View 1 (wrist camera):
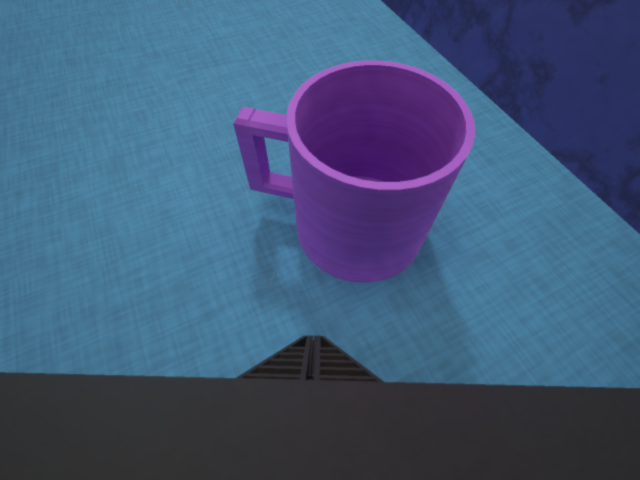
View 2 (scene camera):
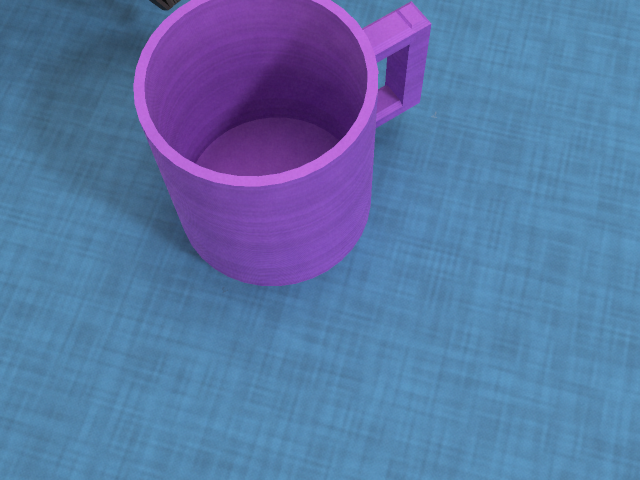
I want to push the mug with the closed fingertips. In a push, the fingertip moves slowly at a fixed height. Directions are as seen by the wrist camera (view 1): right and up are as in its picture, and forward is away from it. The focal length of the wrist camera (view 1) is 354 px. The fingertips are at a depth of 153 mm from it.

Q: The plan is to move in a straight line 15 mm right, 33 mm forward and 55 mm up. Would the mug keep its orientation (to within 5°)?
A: Yes

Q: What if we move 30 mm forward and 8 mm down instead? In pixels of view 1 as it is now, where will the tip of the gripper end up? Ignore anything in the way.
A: [314, 340]

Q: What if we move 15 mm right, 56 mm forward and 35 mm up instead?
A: [341, 255]
